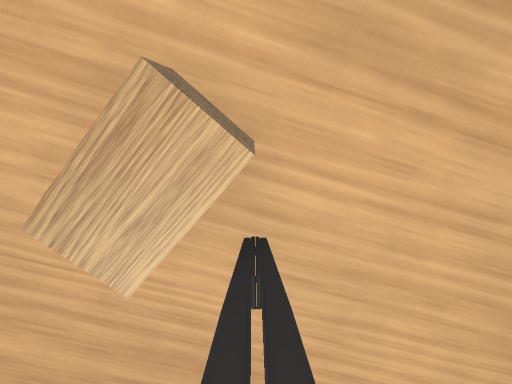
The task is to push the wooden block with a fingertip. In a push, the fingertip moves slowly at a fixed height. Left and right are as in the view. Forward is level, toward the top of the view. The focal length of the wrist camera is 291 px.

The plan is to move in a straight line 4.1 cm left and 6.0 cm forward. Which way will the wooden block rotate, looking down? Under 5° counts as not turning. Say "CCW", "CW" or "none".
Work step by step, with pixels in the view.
The push goes from [255, 250] to [176, 145].
In the view, it goes mostly up.
The center of mass is at [151, 179]. Projected to the push's height, it's at [161, 171].
The push's line passes right of the center of mass.
Pushing up, right of the center of mass, turns it counterclockwise.
Answer: CCW
